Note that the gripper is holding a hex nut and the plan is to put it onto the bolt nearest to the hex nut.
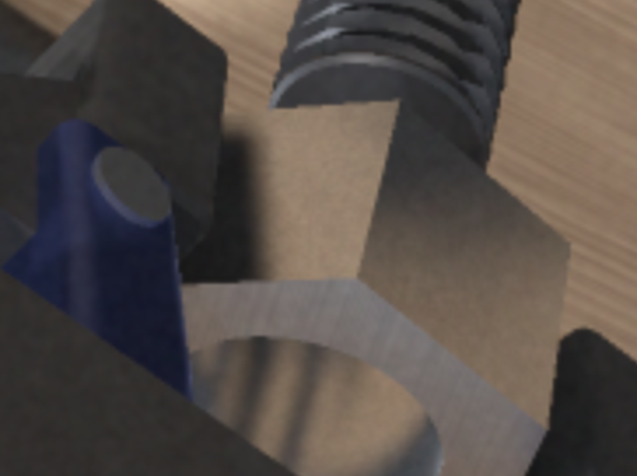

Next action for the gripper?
It's lined up and straight, so slide it straight on.
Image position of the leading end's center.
x=345, y=250
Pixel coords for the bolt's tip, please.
x=375, y=142
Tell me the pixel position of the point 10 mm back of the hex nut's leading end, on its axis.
x=312, y=381
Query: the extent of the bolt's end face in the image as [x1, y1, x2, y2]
[271, 63, 480, 216]
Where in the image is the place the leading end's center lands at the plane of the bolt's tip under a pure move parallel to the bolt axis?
x=373, y=144
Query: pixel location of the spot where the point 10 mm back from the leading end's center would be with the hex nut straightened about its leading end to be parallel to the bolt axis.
x=312, y=381
